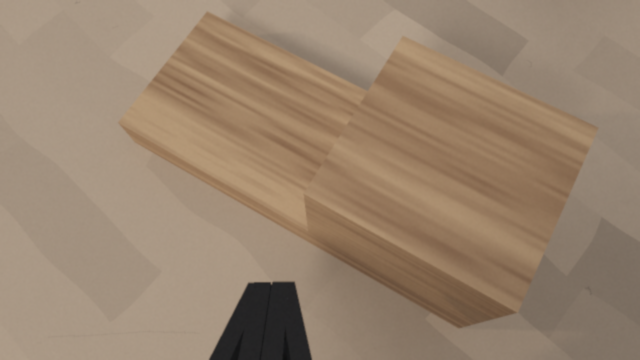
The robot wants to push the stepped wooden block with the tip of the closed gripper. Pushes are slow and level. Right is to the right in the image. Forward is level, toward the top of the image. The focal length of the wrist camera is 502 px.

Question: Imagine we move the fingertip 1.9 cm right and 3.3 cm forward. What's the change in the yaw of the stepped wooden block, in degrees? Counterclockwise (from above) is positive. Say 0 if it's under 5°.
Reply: 0

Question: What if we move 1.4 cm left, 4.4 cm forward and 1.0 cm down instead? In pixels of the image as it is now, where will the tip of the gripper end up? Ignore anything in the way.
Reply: (229, 139)

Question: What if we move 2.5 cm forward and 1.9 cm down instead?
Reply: (284, 222)

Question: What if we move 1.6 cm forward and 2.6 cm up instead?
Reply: (261, 204)
